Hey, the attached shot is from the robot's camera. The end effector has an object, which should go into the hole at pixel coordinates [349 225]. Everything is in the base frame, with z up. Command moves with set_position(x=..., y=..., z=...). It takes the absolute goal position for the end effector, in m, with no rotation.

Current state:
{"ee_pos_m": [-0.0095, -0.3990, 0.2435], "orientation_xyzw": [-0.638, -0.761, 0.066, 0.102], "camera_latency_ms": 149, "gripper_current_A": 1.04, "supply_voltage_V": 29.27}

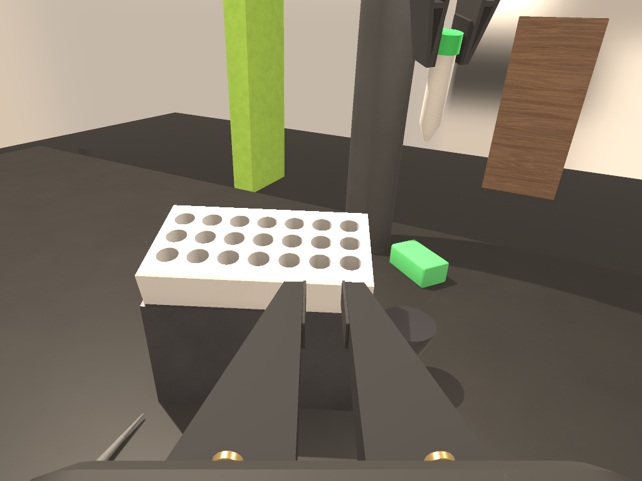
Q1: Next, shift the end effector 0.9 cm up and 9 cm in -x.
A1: set_position(x=-0.0995, y=-0.3990, z=0.2525)
